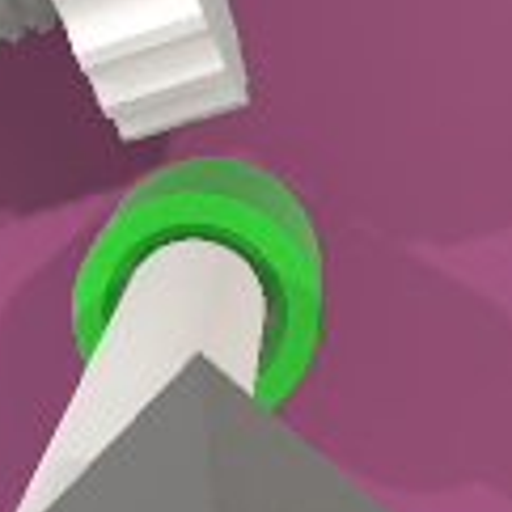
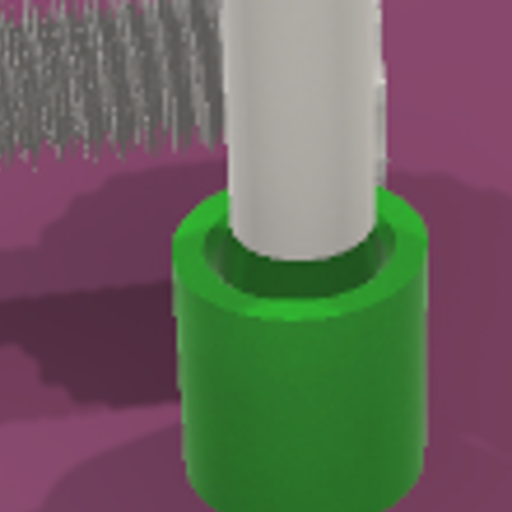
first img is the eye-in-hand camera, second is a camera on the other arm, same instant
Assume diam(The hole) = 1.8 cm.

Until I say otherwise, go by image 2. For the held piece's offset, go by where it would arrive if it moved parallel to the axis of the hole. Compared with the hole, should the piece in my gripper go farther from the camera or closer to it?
It should go closer to the camera.
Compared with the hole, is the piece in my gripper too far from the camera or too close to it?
It's too far from the camera.
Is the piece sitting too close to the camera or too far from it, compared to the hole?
Too far
